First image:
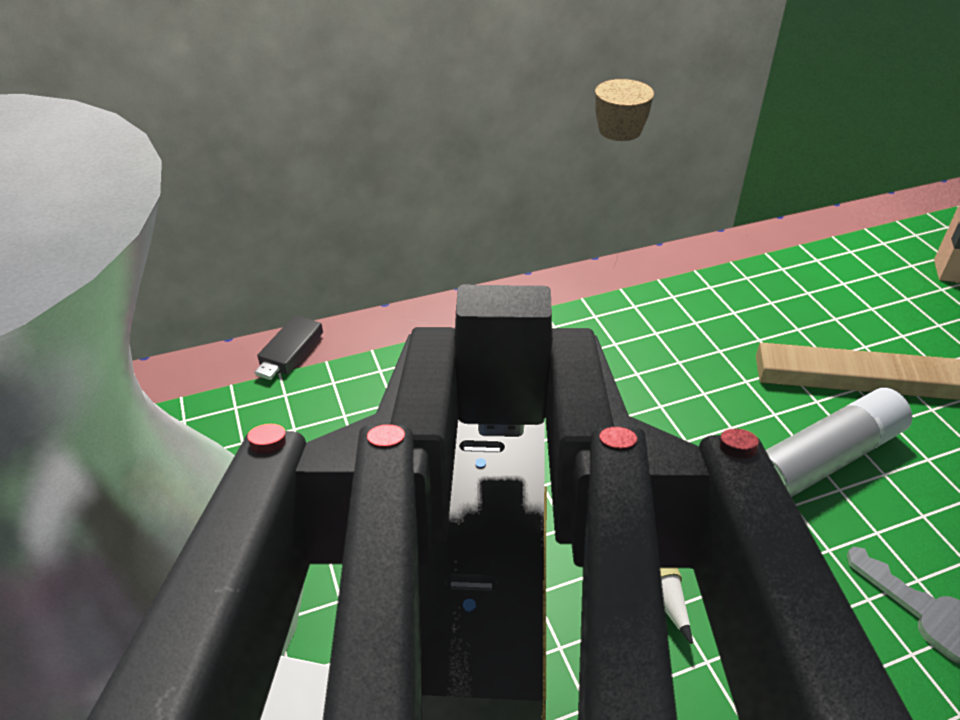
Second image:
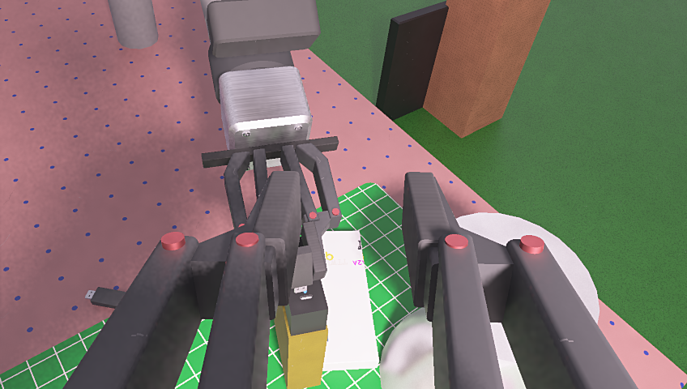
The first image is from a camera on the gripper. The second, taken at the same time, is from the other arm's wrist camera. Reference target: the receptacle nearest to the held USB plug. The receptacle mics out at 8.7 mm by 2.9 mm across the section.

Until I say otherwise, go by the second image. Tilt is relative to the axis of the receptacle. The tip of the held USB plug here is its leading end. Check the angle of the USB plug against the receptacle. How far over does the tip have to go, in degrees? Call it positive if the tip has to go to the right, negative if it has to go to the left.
-3°

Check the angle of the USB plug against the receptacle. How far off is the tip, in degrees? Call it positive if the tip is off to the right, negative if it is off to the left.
+3°

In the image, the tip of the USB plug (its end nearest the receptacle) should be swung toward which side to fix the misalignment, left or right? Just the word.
left

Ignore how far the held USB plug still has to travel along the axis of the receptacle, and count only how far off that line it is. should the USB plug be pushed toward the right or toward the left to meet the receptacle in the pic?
toward the right

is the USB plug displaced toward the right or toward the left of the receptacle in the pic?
toward the left

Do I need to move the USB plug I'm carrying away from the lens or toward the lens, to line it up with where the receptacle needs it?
I need to move it toward the lens.

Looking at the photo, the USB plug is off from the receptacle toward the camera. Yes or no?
No

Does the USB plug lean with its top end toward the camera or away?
away

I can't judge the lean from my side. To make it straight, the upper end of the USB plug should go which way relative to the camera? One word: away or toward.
toward
